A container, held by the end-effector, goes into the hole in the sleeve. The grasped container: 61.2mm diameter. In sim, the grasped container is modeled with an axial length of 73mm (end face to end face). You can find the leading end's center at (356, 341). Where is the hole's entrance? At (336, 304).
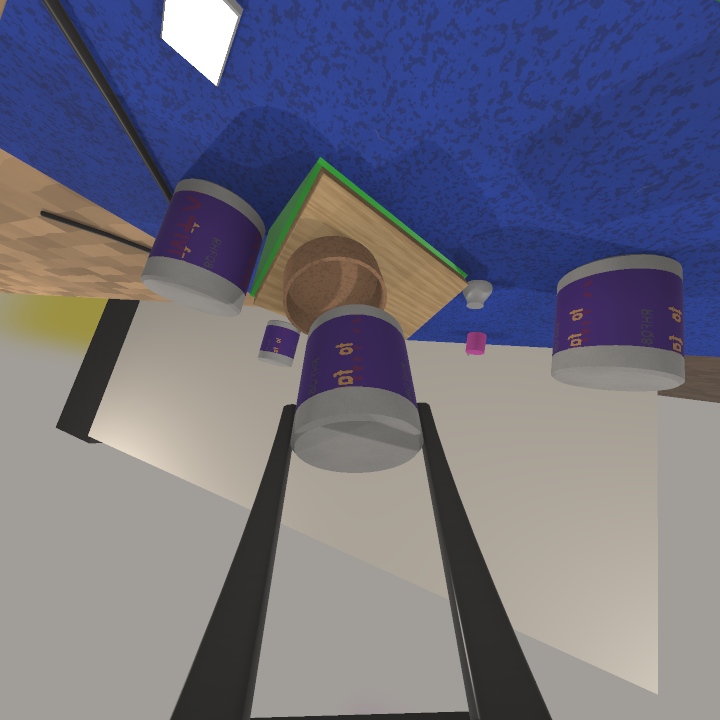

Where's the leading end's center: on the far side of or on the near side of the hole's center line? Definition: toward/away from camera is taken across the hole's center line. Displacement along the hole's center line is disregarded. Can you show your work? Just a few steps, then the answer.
Leading end at (356, 341), hole at (336, 304)
Gap along the axis ≈ 21.0 mm
Pushed straight in, it lands at (351, 319)
Its miss has a component of 16.9 px to the far side
Scale that way ≈ 1.13 px/mm
Offset = 16.9 / 1.13 = 15.0 mm
=> Far side
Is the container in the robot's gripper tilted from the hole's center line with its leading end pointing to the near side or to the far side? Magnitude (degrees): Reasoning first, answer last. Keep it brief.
If it were straight, the container would be seen about 48° from end-on
It's seen about 44° from end-on
Its back end leans 48 - 44 = 4° to the near side, so its leading end points to the far side
=> Far side, 4°
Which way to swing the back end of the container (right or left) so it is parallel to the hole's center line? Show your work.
Leading end at (356, 341)
50 mm back along its center line: (356, 408)
If it were straight, that would be at (370, 410)
The difference has a component of 12.8 px left
At about 1.91 px/mm, that's 12.8 / 1.91 = 6.7 mm
Its back end leans asin(6.7 / 50) = 8° that way, so its leading end points right
=> Right
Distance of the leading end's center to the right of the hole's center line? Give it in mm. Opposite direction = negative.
8.1
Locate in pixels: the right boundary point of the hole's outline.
(383, 296)
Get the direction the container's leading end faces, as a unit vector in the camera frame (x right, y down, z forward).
[-0.02, -0.74, 0.67]
